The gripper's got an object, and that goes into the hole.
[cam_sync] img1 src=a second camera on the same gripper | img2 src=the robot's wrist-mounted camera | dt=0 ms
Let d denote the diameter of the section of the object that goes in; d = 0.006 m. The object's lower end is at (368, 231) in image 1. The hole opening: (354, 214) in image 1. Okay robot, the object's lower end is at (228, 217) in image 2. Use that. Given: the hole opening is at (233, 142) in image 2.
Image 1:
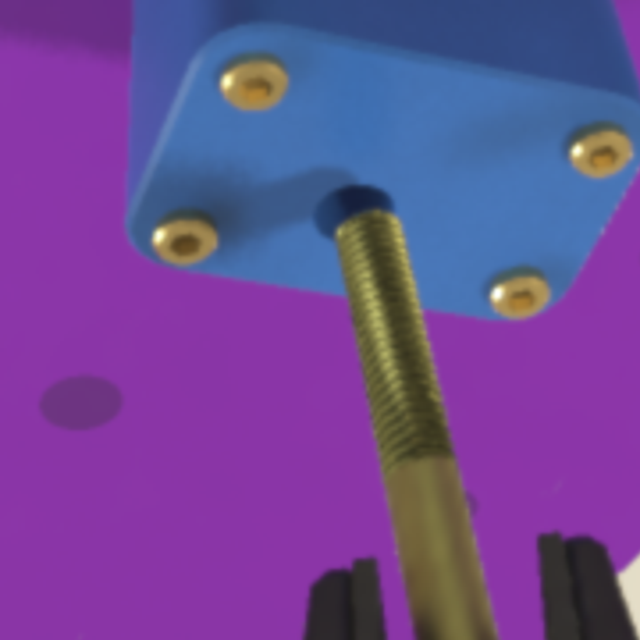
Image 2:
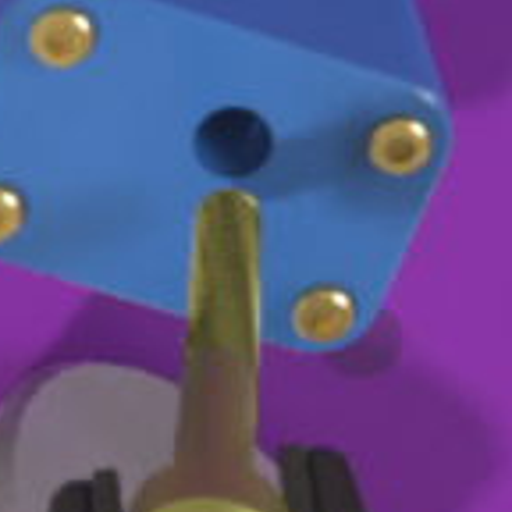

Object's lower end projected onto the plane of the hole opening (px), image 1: (362, 183)
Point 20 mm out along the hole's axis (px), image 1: (376, 410)

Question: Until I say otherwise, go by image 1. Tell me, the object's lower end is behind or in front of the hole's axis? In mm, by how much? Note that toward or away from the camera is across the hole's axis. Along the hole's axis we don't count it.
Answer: 3.7 mm in front
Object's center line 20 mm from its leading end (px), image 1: (415, 449)
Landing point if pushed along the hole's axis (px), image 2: (224, 179)
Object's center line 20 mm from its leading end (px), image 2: (219, 361)

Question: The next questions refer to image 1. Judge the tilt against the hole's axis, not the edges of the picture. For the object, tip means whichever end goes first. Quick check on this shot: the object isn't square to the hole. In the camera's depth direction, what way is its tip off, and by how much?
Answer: Toward the camera, 5°

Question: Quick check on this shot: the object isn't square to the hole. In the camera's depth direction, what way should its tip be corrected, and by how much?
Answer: Away from the camera, 5°
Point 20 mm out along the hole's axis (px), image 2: (247, 290)

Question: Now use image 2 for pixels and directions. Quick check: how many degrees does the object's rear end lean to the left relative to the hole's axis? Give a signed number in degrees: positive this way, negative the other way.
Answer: 5

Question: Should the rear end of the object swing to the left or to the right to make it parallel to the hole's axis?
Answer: Right
